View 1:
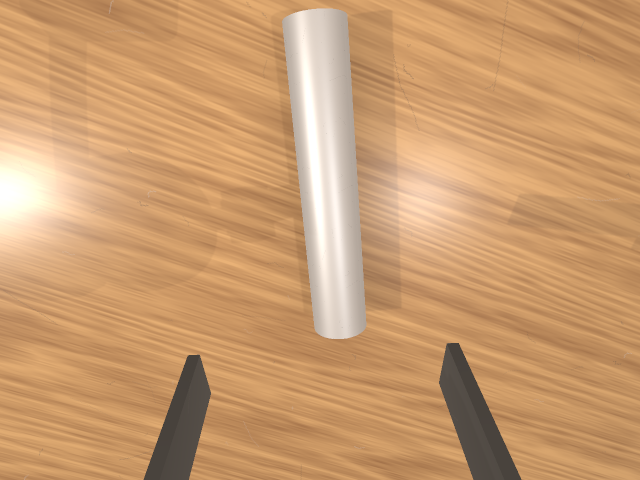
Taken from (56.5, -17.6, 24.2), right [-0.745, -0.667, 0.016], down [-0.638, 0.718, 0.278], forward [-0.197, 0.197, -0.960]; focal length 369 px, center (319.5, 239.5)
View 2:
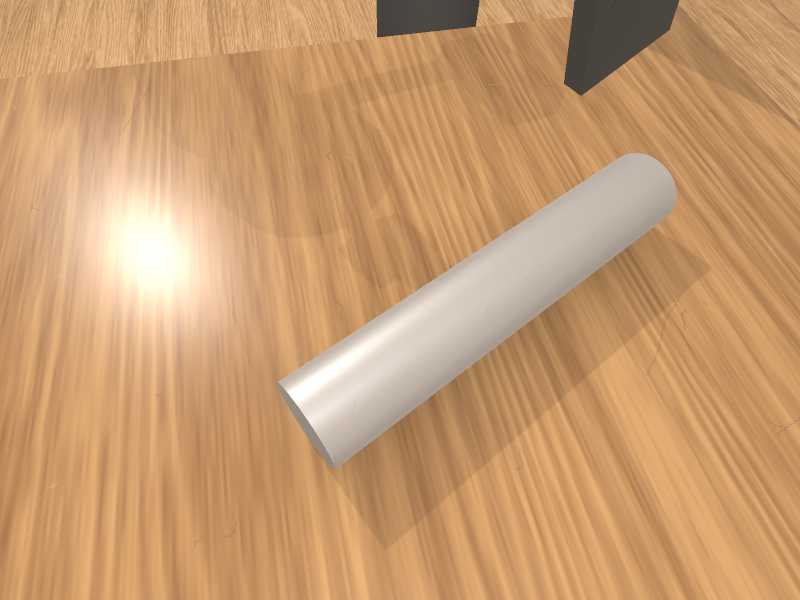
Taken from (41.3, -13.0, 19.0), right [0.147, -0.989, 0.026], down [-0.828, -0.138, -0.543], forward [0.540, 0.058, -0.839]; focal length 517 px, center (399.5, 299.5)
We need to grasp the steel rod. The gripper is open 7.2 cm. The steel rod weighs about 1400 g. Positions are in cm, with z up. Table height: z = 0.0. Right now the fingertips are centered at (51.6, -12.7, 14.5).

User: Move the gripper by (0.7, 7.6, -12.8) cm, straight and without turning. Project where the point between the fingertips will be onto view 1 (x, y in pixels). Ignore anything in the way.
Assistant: (236, 319)

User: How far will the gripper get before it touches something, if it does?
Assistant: All the way

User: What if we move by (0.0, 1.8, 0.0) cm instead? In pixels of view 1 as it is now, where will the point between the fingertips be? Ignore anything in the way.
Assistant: (285, 405)

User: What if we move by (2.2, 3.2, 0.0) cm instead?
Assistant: (201, 394)
